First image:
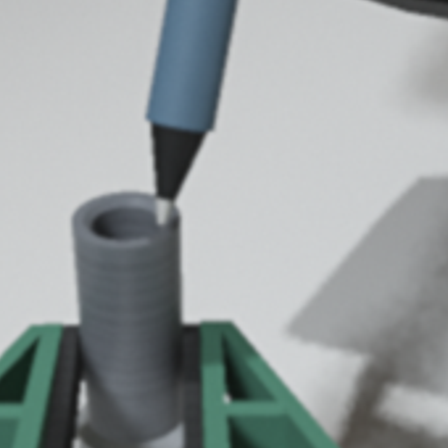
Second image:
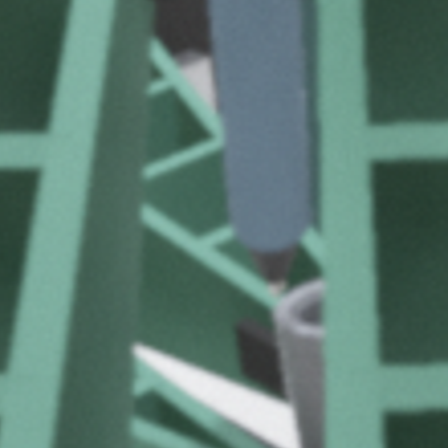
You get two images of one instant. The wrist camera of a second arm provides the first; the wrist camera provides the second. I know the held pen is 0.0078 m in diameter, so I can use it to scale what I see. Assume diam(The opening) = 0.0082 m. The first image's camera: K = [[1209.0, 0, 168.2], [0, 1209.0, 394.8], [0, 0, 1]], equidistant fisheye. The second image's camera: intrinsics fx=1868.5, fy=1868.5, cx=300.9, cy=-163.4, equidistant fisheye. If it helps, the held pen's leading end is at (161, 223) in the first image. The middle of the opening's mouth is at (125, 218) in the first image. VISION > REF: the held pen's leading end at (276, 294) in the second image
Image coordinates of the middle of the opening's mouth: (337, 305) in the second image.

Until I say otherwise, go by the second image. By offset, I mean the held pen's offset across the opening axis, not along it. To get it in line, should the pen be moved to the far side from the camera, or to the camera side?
To the camera side, 1.0 mm.

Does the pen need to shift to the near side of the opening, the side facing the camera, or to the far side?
near

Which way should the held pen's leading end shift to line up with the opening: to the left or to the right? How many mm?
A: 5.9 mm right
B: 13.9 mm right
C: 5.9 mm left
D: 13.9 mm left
A

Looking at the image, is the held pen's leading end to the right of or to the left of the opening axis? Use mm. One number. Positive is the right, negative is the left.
-5.9

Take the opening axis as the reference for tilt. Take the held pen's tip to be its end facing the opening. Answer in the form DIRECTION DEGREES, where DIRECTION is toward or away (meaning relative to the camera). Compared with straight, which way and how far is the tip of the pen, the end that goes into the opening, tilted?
away 25

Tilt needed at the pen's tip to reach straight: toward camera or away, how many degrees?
Toward, 25°

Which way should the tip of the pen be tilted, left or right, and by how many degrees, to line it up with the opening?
Right, 4 degrees

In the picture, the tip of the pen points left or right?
left
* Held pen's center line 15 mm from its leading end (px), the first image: (185, 91)
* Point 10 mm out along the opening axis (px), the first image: (122, 141)
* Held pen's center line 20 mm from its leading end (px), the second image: (265, 156)
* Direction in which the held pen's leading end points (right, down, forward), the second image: [0.04, 0.81, 0.59]
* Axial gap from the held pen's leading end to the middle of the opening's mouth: 1.8 mm
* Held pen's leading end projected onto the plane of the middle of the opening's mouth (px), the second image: (278, 310)
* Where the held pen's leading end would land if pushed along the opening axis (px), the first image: (161, 237)

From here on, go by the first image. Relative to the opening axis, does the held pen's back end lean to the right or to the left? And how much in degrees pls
12° right

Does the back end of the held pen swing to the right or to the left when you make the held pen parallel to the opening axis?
Left

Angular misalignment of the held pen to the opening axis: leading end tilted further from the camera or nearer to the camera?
Nearer

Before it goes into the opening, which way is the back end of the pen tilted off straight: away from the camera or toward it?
The back end is tilted 22° away from the camera.
